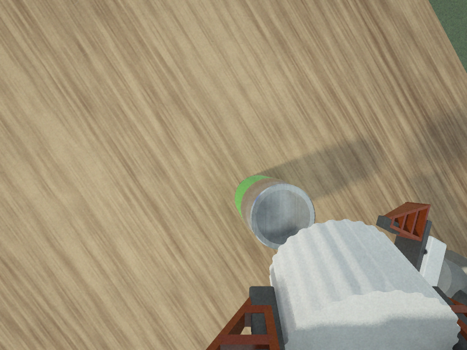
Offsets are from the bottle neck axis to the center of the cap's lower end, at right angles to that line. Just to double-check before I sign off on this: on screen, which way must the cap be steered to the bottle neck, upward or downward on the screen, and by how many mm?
Upward, 8.4 mm
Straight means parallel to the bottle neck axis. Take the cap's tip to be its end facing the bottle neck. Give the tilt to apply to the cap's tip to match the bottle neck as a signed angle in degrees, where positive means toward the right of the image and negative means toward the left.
-4°
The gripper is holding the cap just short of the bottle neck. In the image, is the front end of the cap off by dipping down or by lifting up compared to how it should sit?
up
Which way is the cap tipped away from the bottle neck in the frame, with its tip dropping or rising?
rising
